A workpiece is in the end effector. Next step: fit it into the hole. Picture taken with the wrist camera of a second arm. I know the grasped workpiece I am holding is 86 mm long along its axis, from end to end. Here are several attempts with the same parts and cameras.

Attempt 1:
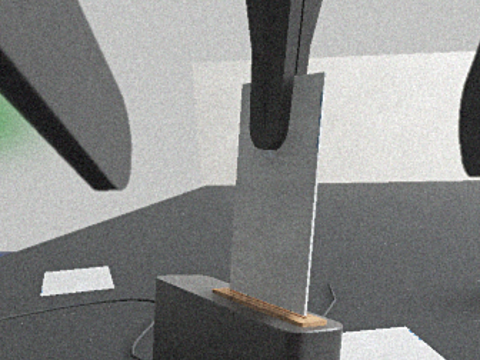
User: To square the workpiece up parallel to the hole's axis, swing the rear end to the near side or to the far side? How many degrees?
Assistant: 0°
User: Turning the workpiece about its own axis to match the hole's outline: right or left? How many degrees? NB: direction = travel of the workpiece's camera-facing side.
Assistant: 0°

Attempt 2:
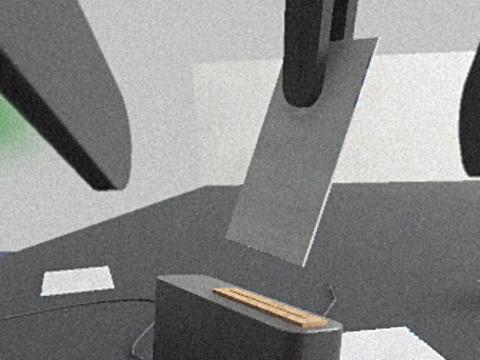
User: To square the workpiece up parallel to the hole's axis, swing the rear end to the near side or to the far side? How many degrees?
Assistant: 6° to the near side
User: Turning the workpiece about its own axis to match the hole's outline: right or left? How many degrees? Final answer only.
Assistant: 2° left

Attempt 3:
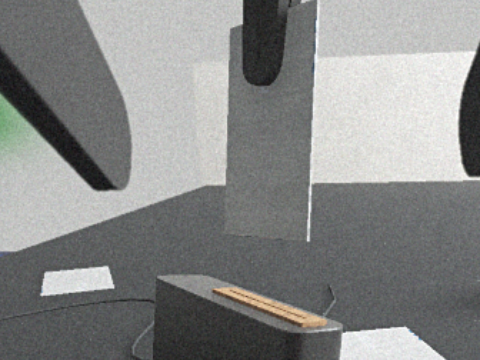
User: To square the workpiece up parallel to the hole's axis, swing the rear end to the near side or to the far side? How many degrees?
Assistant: 3° to the near side
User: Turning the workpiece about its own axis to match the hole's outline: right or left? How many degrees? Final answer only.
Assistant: 4° left

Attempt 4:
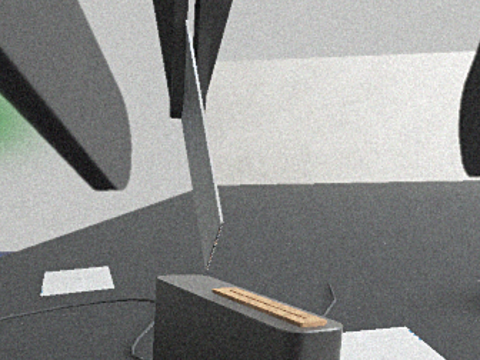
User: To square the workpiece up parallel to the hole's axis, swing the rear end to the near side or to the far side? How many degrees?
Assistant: 26° to the near side
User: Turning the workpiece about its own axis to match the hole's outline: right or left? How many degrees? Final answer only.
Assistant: 21° right

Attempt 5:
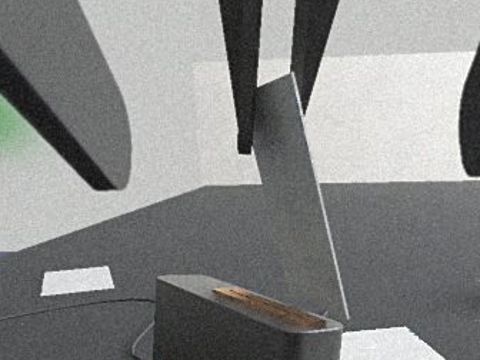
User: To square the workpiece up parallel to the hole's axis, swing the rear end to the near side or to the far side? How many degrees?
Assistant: 6° to the far side
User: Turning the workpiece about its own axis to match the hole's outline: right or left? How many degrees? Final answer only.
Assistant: 13° right

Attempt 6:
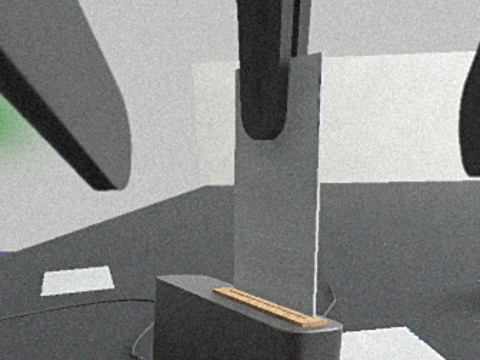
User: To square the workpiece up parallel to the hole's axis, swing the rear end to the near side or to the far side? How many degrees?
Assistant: 2° to the far side
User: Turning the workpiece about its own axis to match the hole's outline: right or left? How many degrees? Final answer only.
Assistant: 1° right
